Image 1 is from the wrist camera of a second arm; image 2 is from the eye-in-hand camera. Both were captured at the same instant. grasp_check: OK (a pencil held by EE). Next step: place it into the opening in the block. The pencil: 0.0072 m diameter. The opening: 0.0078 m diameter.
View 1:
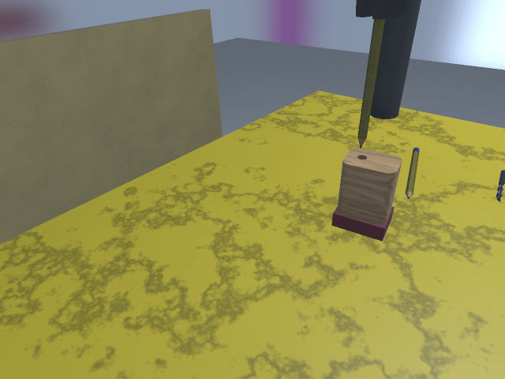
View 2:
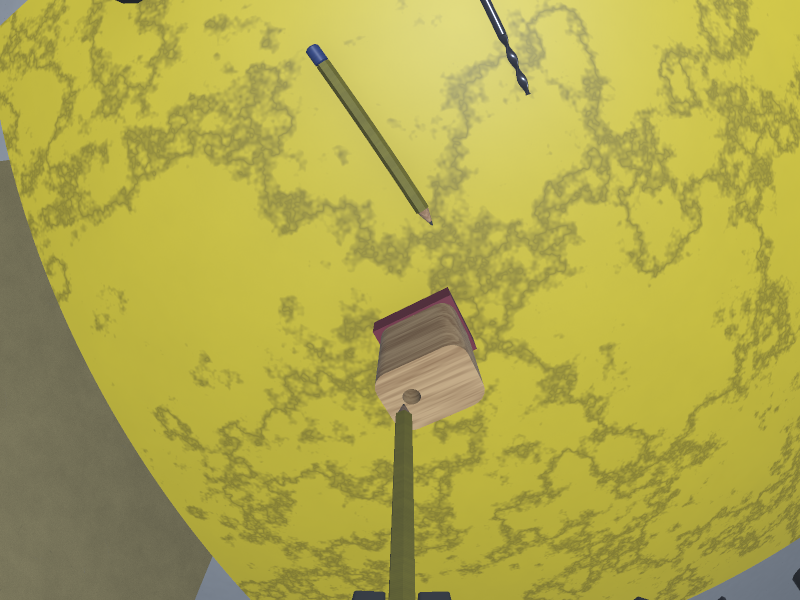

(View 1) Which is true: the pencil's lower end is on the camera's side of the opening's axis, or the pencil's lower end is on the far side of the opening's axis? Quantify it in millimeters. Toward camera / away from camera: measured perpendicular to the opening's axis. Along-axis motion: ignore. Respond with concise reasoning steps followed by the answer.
View 1: leading end at [360, 148], opening at [362, 157]
View 2: leading end at [403, 404], opening at [411, 396]
Let g be the gap along the axis, d the offset away from view 1's camera, and s the offset to the right in view 1
s ≈ -2.2 mm
In view 1 it looks 7.2 mm out along the axis: 0.89 g + 0.46 d = 7.2
In view 2 it looks 3.1 mm out along the axis: 0.53 g - 0.67 d - 0.53 s = 3.1
Solving: g = 6.8 mm, d = 2.5 mm
=> Far side, 2.5 mm

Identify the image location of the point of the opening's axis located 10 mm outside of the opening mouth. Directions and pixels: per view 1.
[363, 146]

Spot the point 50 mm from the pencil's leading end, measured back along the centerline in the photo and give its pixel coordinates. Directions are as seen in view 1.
[369, 86]

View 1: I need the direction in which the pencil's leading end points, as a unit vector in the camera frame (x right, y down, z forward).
[0.04, 0.83, 0.55]

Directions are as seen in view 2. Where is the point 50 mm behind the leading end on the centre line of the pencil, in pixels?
[402, 489]

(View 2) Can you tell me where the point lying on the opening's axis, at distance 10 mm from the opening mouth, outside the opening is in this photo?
[412, 409]

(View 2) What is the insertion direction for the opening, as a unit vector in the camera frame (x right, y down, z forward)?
[0.01, -0.33, 0.94]

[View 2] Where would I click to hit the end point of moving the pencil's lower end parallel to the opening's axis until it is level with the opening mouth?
[403, 395]

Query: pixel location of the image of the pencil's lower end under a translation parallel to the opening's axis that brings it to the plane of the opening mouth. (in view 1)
[359, 155]
